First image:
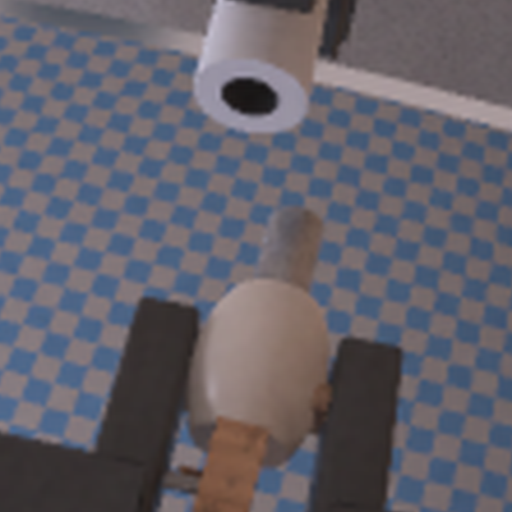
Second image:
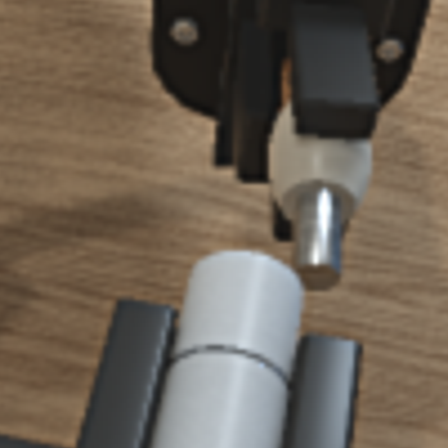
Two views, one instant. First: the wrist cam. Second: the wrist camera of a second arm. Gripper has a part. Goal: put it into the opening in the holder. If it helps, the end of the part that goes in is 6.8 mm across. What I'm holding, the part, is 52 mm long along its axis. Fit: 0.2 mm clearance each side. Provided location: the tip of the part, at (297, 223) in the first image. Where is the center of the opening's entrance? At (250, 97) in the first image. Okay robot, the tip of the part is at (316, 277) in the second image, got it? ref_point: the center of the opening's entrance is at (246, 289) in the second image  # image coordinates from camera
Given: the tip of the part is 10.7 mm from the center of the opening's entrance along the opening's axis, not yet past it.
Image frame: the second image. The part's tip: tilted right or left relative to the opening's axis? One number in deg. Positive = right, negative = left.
5
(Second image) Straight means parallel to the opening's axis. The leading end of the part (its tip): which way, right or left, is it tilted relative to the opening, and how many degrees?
Right, 5°
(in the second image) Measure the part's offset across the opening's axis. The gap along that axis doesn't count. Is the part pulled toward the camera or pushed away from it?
pushed
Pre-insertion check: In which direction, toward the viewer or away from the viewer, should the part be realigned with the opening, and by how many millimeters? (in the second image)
Toward the viewer, 8.7 mm
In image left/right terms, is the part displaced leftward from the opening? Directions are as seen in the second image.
No
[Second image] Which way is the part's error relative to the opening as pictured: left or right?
Right
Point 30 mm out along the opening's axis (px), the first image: (198, 315)
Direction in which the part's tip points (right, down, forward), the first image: [0.25, -0.83, 0.50]
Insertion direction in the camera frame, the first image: [0.21, -0.88, 0.43]
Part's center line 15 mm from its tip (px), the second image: (319, 191)
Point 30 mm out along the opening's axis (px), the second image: (277, 122)
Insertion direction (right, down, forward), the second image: [-0.19, 0.79, -0.59]
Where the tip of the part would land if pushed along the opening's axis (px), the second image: (307, 342)
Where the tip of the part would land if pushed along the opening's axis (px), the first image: (310, 153)
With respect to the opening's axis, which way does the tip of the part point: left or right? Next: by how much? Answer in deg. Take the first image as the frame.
3° right
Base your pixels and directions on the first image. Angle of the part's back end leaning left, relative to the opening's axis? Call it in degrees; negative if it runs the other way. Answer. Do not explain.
3
